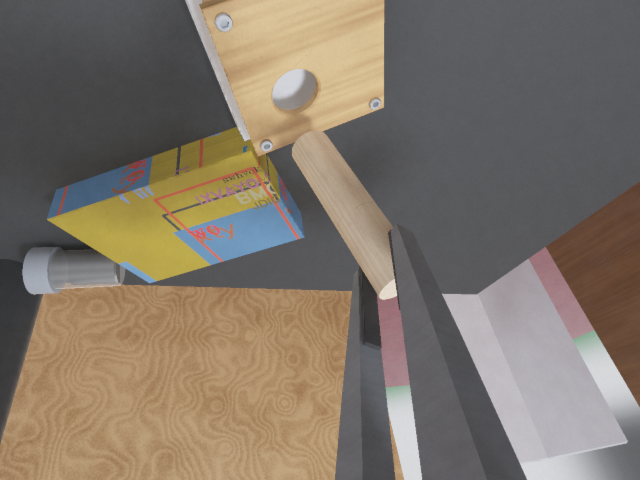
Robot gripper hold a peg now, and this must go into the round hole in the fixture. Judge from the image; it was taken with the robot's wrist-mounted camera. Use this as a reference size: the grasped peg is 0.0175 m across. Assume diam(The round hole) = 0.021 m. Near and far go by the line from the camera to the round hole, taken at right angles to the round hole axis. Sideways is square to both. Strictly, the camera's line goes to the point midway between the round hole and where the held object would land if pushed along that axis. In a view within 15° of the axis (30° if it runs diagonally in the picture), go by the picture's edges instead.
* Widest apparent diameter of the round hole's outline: 50 px
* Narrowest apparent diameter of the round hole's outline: 41 px

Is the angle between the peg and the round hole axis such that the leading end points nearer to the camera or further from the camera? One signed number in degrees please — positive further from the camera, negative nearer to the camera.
-3

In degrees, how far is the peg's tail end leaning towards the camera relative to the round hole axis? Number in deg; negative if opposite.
-3

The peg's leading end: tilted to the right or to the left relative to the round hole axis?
Left
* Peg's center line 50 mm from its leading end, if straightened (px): (359, 232)
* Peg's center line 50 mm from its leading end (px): (367, 232)
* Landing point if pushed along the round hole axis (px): (297, 125)

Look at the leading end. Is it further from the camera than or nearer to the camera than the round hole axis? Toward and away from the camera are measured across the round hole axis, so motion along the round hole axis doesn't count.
Further
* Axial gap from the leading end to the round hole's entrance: 16 mm
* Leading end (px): (310, 147)
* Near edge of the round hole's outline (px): (285, 74)
